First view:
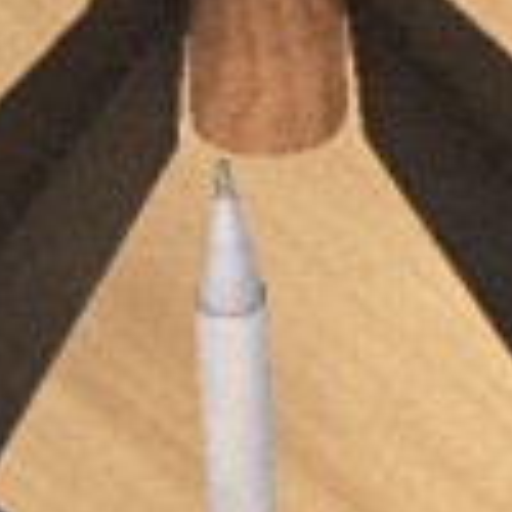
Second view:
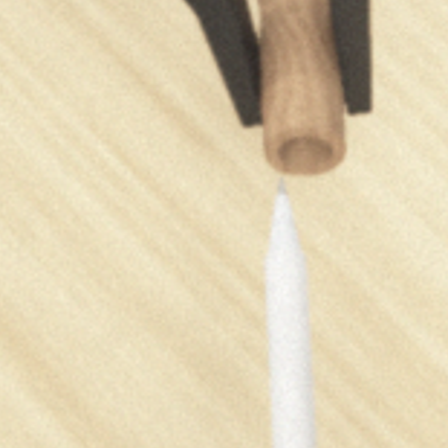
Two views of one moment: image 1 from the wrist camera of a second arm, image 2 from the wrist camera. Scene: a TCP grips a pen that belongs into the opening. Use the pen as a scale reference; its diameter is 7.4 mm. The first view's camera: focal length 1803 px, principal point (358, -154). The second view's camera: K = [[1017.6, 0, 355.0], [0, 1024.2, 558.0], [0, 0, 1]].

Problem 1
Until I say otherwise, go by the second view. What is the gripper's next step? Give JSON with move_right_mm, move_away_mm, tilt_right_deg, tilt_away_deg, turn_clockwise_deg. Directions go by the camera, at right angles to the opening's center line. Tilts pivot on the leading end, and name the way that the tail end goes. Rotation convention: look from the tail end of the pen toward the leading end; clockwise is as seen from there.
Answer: {"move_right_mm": 4.6, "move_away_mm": -0.3, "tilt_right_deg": 0, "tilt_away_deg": 0, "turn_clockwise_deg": 0}
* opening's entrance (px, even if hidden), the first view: (269, 114)
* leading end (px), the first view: (223, 160)
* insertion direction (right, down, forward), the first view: [-0.01, -0.92, -0.39]
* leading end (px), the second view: (281, 178)
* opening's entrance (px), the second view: (305, 152)
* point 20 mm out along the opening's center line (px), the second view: (310, 254)
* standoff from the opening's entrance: 5 mm
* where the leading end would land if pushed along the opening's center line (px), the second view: (280, 154)
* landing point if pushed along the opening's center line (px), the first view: (221, 117)
